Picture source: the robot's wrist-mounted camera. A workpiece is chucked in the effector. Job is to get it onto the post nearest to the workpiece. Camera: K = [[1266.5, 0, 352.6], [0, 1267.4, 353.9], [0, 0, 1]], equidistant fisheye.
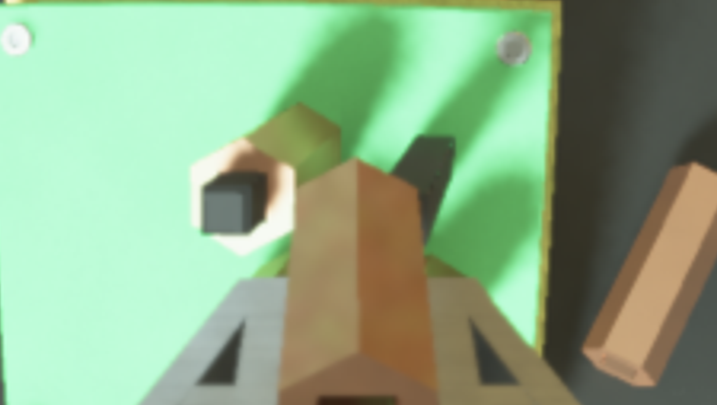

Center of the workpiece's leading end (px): (356, 218)
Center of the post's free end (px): (399, 220)
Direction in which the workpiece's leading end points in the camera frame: [0.00, -0.52, 0.85]
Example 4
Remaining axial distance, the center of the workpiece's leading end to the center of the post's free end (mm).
Can't tell exactly when looking along the axis: roughly 0 to 15 mm. A look from the side would help.
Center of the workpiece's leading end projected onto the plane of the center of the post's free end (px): (367, 202)
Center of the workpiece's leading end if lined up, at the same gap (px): (390, 237)
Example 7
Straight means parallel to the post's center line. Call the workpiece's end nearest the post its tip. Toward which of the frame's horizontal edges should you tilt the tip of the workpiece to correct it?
Toward the bottom edge
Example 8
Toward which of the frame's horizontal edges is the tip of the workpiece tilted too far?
Toward the top edge
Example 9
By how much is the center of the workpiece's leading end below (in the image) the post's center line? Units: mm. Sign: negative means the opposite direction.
-2.0
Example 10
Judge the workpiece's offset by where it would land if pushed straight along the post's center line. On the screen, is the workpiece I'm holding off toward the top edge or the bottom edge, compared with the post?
top
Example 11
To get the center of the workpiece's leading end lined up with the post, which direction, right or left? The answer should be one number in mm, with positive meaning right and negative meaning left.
3.7
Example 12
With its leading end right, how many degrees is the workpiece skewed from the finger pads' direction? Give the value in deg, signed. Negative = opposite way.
0
